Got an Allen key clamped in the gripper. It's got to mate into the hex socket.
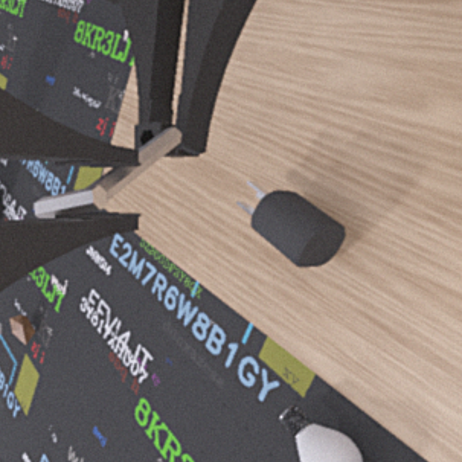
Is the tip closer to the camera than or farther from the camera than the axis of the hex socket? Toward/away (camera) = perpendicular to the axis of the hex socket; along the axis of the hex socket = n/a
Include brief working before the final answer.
Tip at (173, 135), hex socket at (147, 138)
Gap along the axis ≈ 1.9 mm
Pushed straight in, it lands at (177, 135)
Its miss has a component of 29.4 px closer to the camera
Scale that way ≈ 2.51 px/mm
Offset = 29.4 / 2.51 = 11.7 mm
So: closer
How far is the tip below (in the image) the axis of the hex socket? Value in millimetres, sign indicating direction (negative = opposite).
-2.1
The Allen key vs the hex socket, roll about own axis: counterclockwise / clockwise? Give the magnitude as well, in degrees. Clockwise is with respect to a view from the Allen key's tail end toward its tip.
9 degrees counterclockwise
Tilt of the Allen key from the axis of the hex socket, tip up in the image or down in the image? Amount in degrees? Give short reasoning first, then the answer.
Tip at (173, 135)
50 mm back along its center line: (85, 203)
If it were straight, that would be at (52, 119)
The difference has a component of 78.3 px down in the image
At about 4.18 px/mm, that's 78.3 / 4.18 = 18.7 mm
Its tail end leans asin(18.7 / 50) = 22° that way, so its tip points up in the image
So: 22 degrees up
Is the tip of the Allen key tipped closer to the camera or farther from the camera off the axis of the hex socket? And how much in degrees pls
12 degrees farther
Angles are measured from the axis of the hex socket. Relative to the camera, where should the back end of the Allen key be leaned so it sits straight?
Away from the camera
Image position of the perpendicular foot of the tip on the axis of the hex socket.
(143, 138)
